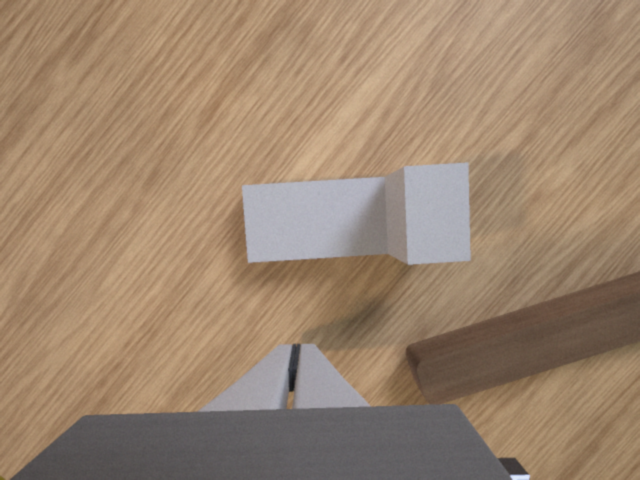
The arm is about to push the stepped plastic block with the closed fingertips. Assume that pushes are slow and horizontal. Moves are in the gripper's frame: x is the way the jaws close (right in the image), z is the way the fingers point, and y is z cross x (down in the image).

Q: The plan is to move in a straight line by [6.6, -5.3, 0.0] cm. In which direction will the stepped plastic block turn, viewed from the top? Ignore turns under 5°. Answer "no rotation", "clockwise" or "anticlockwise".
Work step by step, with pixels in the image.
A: The push goes from [296, 353] to [441, 234].
In the image, it goes mostly right.
The center of mass is at [366, 216].
The push's line passes below the center of mass.
Pushing right, below the center of mass, turns it counterclockwise.
Answer: anticlockwise

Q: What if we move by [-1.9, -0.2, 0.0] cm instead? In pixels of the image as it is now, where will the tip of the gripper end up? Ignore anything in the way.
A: [255, 350]

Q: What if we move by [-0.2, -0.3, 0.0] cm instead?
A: [292, 348]
